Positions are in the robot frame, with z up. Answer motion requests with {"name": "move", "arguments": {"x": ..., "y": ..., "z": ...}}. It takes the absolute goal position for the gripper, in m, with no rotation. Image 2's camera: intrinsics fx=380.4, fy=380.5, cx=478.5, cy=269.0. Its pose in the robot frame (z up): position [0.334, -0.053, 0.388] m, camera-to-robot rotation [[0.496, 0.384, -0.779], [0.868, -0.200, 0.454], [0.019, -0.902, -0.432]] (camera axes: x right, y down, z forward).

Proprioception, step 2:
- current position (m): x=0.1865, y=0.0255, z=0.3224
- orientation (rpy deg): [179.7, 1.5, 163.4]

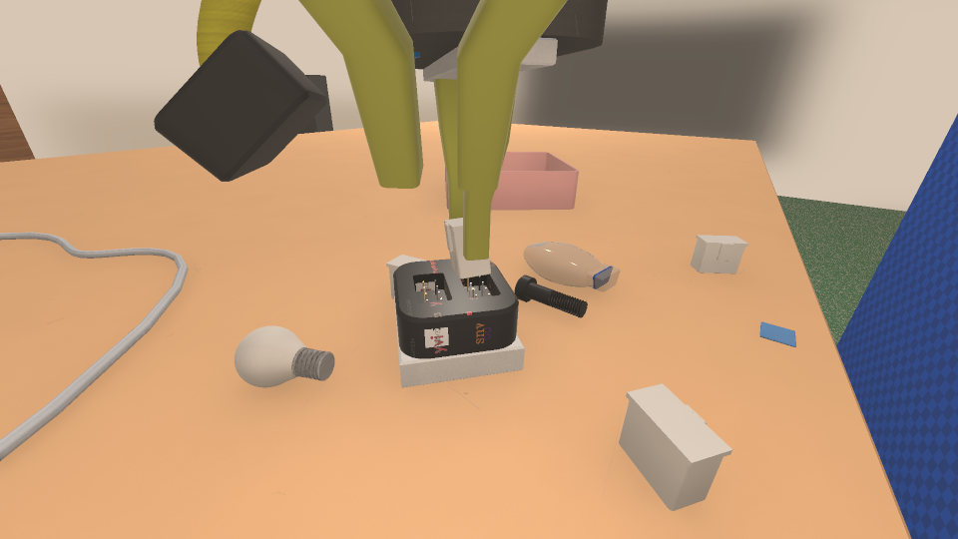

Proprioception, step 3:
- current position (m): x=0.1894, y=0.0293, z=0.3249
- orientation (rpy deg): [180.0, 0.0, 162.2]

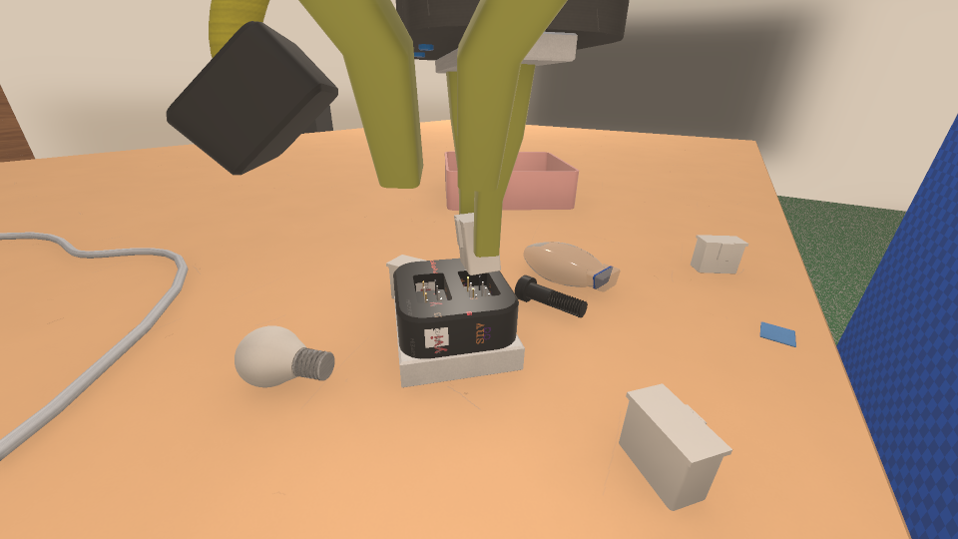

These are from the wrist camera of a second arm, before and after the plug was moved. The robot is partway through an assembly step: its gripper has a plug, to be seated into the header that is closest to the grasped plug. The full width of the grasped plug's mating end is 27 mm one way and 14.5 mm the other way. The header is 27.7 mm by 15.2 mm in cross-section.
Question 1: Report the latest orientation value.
[180.0, 0.0, 162.2]
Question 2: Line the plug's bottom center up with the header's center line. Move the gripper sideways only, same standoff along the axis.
{"name": "move", "arguments": {"x": 0.1916, "y": 0.0273, "z": 0.3249}}
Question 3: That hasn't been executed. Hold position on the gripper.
{"name": "move", "arguments": {"x": 0.1894, "y": 0.0293, "z": 0.3249}}
